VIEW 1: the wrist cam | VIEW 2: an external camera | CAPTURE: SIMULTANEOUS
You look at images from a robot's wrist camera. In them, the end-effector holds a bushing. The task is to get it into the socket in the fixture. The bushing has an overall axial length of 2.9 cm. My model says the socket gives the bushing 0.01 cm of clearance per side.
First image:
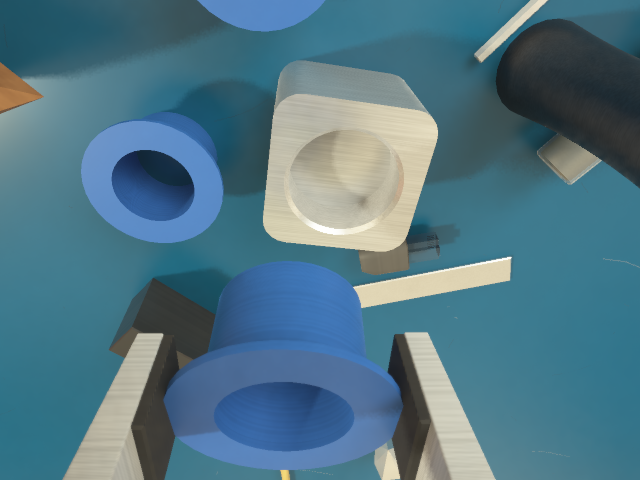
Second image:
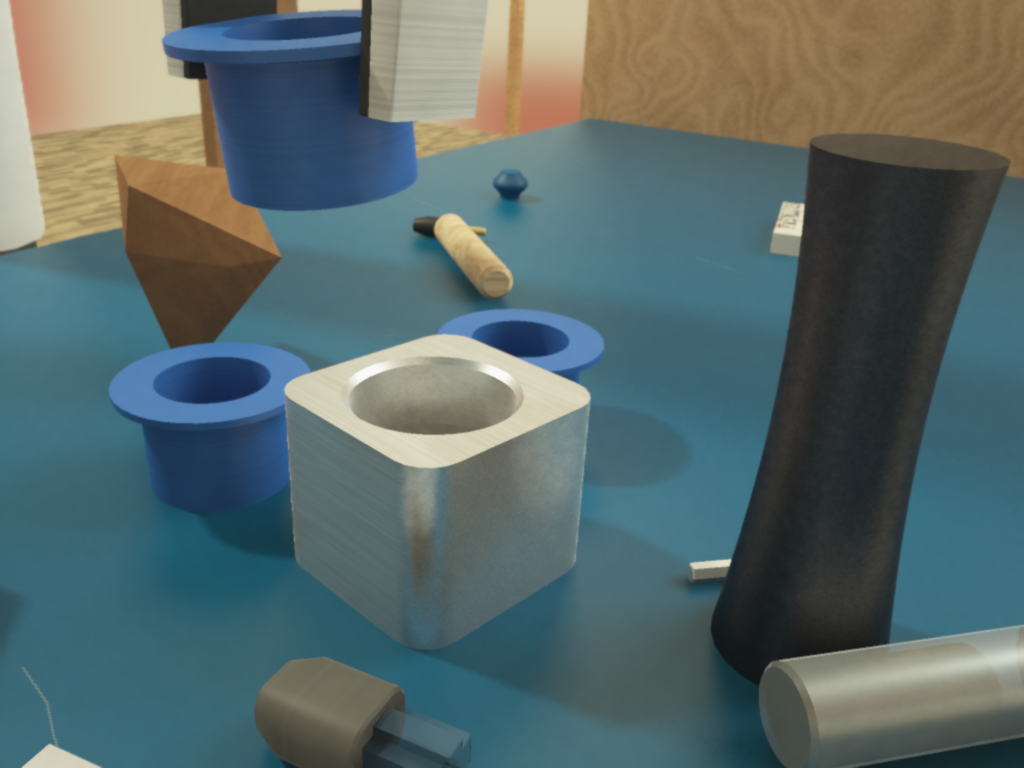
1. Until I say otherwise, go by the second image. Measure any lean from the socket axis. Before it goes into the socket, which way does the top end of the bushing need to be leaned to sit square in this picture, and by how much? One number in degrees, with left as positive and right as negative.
-6°
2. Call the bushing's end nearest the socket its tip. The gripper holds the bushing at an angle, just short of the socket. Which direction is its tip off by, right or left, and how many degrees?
Right, 6 degrees
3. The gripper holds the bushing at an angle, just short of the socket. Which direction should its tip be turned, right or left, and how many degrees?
Left, 6 degrees
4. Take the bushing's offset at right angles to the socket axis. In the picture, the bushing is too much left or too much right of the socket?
Too much left
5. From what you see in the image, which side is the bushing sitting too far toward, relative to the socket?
The left
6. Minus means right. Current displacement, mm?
22 mm
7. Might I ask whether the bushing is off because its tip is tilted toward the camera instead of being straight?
No
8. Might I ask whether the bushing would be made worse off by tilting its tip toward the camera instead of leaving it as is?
No
